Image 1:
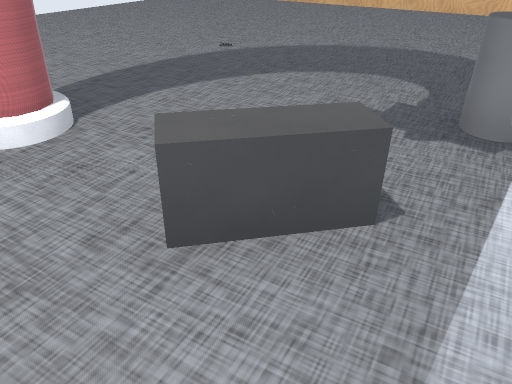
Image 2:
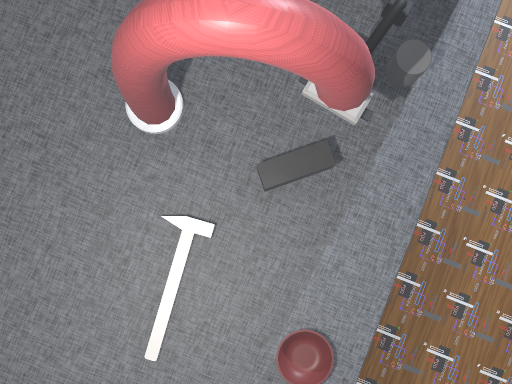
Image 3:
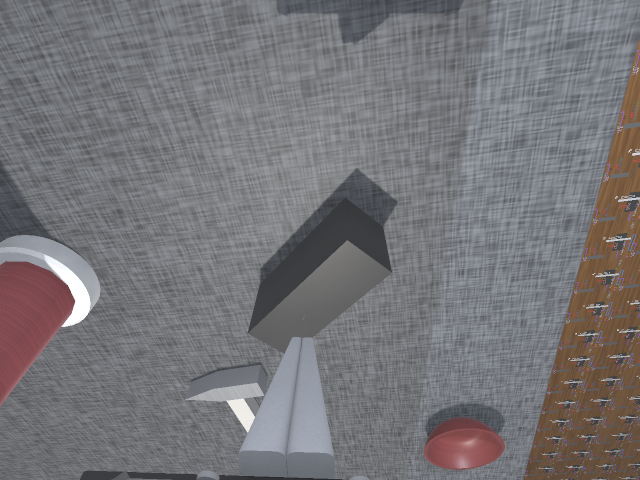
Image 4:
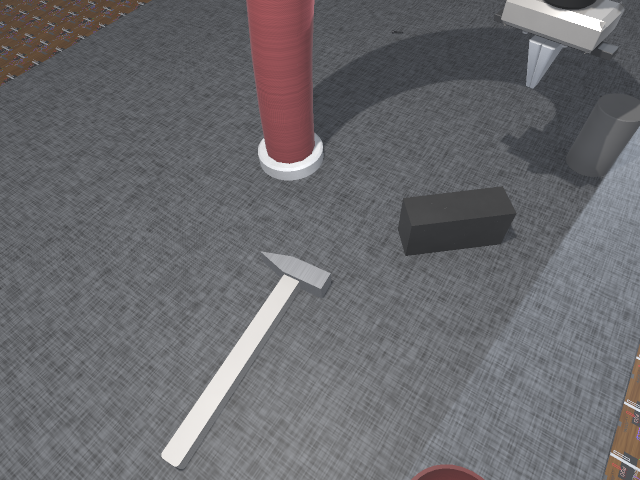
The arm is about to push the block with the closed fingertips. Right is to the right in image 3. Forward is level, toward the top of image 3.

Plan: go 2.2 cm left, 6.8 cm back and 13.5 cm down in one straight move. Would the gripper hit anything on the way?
Yes.
